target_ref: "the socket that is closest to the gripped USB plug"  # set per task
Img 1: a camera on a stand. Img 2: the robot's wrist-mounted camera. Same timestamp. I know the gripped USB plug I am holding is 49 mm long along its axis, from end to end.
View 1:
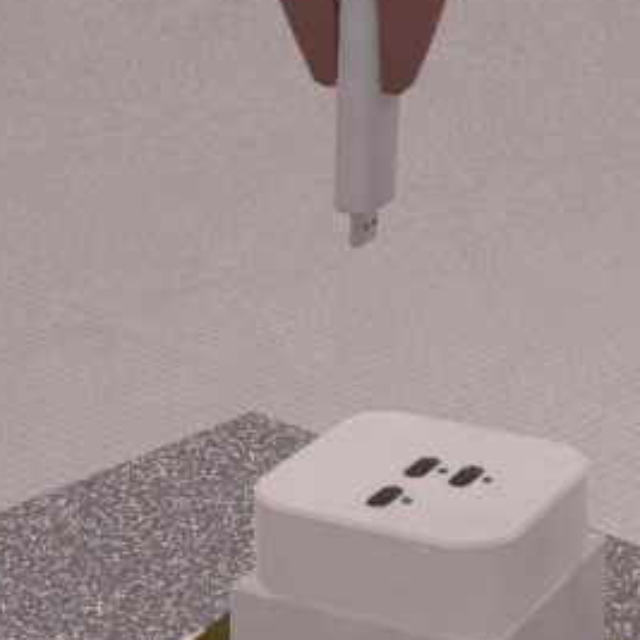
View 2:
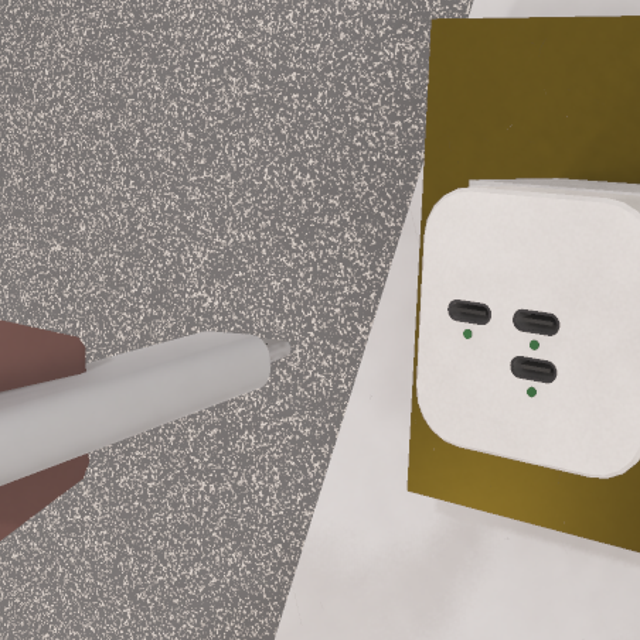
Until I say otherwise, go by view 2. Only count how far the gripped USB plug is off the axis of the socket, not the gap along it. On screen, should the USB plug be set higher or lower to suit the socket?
lower

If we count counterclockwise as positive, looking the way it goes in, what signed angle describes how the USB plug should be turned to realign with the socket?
-5°

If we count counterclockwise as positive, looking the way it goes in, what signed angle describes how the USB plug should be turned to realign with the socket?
-5°

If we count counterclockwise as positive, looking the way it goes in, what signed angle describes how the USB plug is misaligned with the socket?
5°

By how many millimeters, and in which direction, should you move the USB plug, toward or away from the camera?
3.3 mm toward the camera

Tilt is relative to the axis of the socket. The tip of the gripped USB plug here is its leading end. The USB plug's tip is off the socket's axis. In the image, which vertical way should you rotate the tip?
Down
